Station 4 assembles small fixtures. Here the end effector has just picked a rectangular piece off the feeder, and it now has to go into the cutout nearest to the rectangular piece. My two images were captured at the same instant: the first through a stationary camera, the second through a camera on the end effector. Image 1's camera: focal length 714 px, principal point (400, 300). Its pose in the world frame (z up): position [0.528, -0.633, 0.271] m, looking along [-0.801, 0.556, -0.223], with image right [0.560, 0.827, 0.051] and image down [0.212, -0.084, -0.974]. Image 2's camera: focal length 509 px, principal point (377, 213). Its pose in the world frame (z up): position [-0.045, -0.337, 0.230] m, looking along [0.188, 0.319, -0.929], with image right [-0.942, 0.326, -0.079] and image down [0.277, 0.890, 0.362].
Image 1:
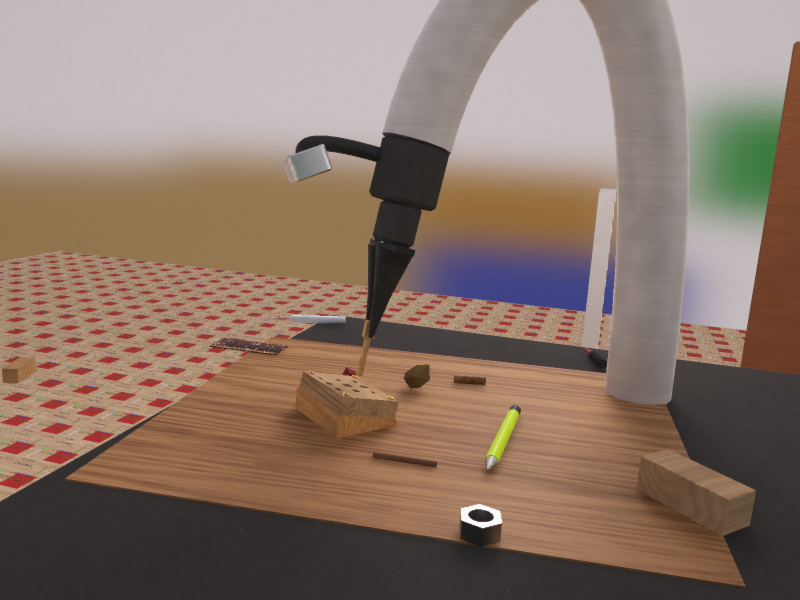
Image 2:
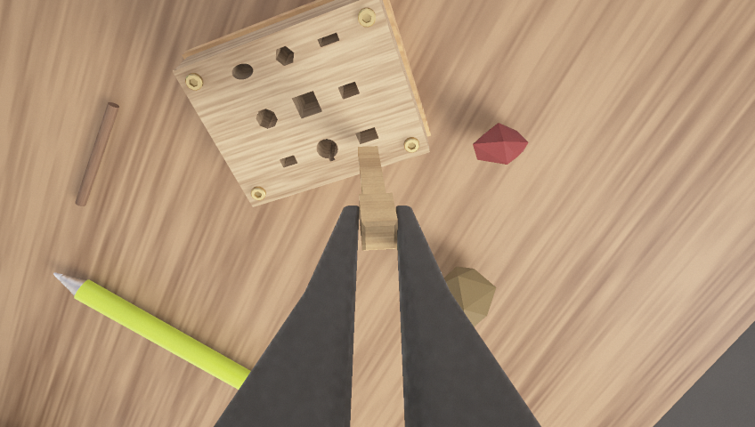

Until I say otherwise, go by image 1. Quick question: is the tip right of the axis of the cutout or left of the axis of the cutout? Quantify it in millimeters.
Right, 2.8 mm
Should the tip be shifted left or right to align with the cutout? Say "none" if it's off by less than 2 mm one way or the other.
Left
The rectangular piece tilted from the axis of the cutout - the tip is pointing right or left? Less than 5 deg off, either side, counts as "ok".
ok
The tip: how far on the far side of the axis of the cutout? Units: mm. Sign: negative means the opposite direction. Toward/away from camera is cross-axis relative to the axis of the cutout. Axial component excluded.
1.1
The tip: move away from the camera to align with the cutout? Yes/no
No
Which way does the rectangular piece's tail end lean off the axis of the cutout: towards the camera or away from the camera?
Away
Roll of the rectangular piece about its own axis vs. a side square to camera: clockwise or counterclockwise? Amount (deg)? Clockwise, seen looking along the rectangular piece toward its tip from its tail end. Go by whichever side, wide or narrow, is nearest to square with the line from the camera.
Unclear from this view: probably between 25 deg clockwise and 37 deg counterclockwise. A closer look or another angle would help.
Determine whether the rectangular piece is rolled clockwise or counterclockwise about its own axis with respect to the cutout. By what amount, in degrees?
Clockwise, 20 deg
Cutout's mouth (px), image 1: (354, 381)
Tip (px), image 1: (359, 375)
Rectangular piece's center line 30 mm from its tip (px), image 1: (366, 343)
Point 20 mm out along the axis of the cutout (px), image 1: (359, 361)
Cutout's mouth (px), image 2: (367, 135)
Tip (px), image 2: (367, 151)
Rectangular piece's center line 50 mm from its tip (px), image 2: (379, 233)
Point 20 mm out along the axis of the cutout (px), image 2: (366, 161)
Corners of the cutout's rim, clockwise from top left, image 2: (355, 133), (374, 127), (378, 138), (359, 144)
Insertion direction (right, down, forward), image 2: [0.00, -0.56, 0.83]
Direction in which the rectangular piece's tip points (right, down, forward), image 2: [-0.08, -0.56, 0.82]
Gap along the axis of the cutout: 6.7 mm
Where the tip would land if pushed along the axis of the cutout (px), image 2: (368, 143)
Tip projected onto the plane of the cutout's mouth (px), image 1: (357, 382)
